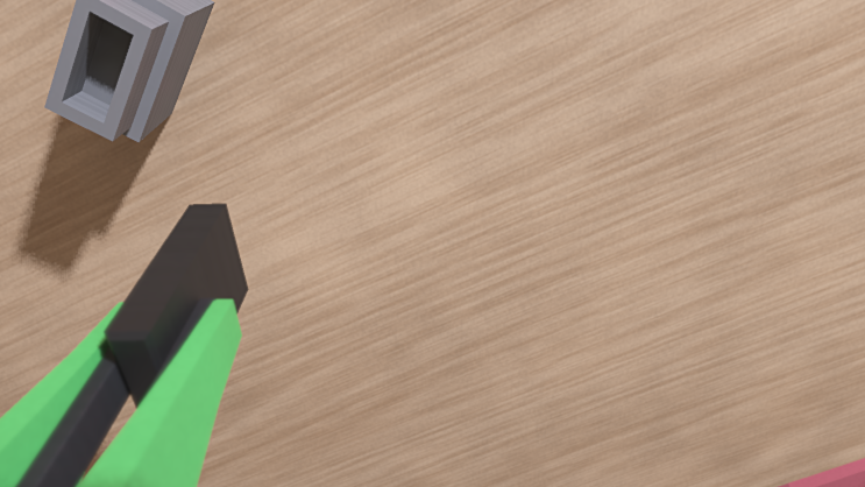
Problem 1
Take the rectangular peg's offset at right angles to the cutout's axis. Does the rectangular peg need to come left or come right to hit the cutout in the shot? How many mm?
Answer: Left, 22.8 mm
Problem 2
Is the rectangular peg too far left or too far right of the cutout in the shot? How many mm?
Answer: Right, 22.8 mm
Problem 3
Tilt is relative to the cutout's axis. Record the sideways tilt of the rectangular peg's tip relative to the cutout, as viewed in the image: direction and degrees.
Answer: Right, 5°
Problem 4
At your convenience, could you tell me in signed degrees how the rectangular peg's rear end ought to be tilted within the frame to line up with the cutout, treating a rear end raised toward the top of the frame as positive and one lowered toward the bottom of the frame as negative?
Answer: +7°
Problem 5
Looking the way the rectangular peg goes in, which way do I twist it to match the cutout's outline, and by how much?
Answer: Clockwise, 33°
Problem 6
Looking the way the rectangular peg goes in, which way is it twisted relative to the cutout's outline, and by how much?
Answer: Counterclockwise, 33°
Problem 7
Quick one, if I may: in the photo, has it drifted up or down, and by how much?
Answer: Down, 17.8 mm
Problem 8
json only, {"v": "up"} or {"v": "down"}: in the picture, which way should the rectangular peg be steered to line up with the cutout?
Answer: {"v": "up"}
